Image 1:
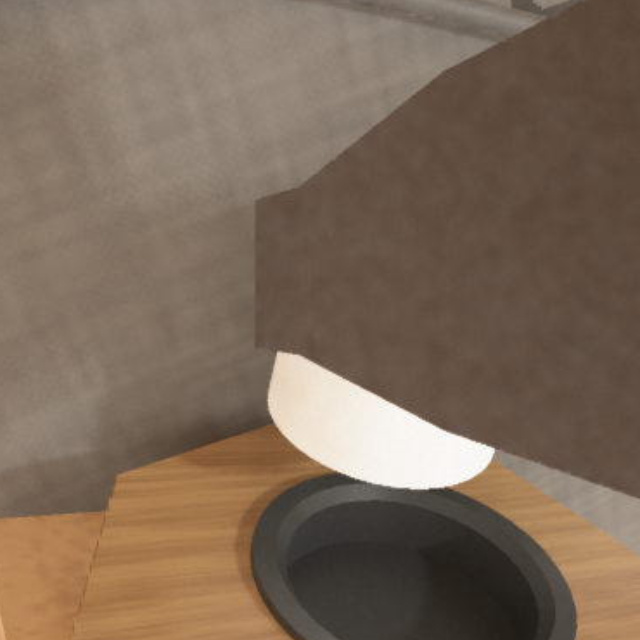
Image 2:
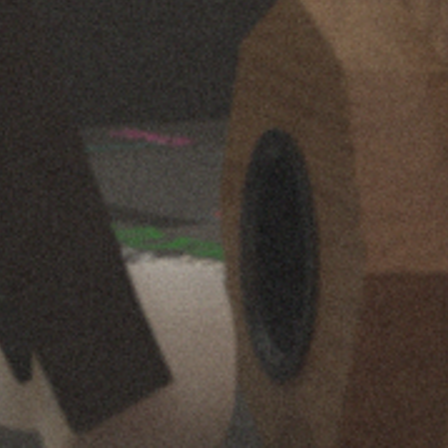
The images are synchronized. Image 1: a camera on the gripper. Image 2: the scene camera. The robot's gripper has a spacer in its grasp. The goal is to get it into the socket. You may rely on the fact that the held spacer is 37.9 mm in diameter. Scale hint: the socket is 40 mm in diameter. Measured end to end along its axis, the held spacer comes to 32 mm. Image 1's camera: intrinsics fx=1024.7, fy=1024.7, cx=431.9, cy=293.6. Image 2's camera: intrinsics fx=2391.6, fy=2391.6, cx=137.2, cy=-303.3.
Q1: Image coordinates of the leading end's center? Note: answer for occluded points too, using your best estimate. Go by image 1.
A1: x=383, y=415
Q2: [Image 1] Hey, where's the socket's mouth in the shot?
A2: x=418, y=569
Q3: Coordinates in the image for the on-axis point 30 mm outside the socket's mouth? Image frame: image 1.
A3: x=476, y=401
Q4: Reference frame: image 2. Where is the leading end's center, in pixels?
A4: x=204, y=360
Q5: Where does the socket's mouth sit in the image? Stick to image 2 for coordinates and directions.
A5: x=273, y=253
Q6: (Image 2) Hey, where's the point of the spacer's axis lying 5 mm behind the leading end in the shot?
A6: x=181, y=360
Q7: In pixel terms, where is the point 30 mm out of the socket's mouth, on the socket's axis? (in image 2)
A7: x=131, y=255
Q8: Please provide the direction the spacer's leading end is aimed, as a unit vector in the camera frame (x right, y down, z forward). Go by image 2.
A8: [0.96, 0.08, 0.28]
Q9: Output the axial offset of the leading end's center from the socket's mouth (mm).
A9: 13.8 mm
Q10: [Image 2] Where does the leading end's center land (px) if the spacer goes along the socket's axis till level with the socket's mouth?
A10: x=270, y=359
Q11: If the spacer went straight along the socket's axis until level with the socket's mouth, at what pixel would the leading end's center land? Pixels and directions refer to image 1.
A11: x=361, y=485
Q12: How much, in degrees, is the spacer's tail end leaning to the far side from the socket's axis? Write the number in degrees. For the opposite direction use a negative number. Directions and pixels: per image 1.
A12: -3
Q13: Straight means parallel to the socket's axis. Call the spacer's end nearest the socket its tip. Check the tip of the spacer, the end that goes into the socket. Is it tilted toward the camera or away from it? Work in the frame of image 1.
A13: Away from it
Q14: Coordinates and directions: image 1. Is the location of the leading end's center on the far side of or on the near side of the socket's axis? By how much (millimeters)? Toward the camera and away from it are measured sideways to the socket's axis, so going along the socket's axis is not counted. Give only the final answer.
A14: Far side, 17.1 mm
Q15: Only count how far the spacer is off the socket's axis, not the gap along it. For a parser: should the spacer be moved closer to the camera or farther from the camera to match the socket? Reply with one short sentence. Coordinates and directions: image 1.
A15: It should be moved closer to the camera.
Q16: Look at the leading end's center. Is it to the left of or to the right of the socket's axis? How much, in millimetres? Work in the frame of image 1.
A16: Left, 12.8 mm
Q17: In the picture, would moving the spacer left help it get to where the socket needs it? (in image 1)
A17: No
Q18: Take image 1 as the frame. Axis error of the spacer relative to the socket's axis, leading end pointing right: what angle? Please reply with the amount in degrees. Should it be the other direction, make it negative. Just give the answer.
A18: 1
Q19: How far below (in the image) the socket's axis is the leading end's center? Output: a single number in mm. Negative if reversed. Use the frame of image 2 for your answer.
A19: 21.0
